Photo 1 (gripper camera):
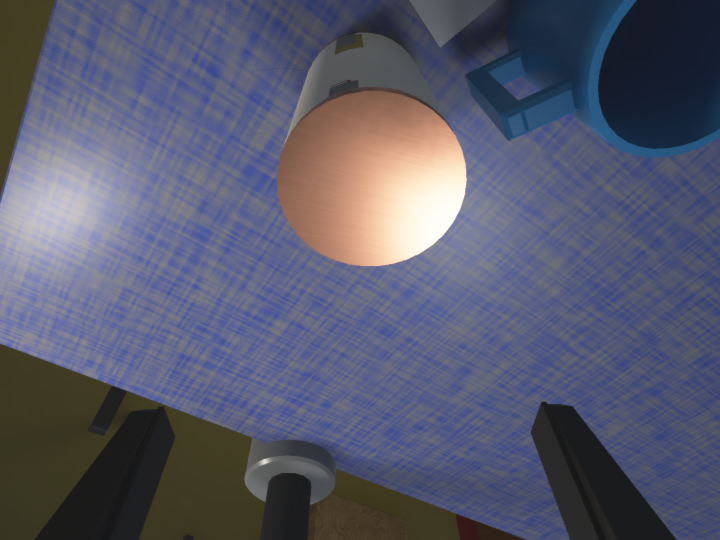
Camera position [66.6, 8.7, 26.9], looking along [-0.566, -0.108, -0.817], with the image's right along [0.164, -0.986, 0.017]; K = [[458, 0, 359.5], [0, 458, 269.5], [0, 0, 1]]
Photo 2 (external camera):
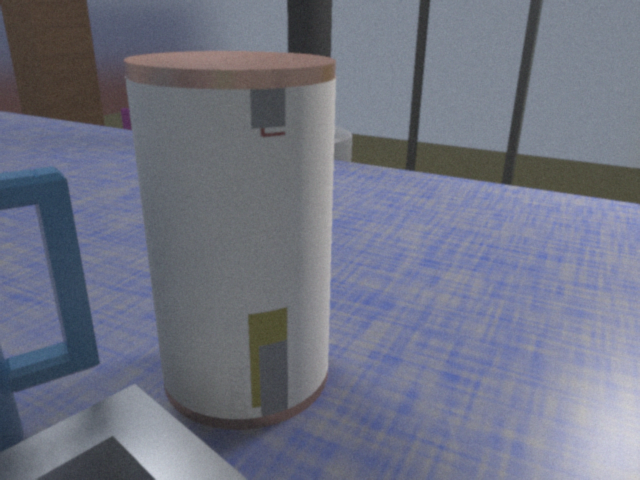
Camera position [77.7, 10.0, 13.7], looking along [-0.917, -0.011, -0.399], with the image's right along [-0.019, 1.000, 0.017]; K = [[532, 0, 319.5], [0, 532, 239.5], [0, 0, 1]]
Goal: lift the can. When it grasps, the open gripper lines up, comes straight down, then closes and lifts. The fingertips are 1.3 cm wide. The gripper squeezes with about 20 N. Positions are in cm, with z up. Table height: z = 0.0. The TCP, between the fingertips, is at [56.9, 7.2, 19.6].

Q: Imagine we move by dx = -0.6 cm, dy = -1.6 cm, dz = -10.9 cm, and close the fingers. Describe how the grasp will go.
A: It slips out as the fingers close.

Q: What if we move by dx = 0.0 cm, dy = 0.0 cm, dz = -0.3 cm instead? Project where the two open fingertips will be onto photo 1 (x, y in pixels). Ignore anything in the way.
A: [173, 412] and [531, 407]
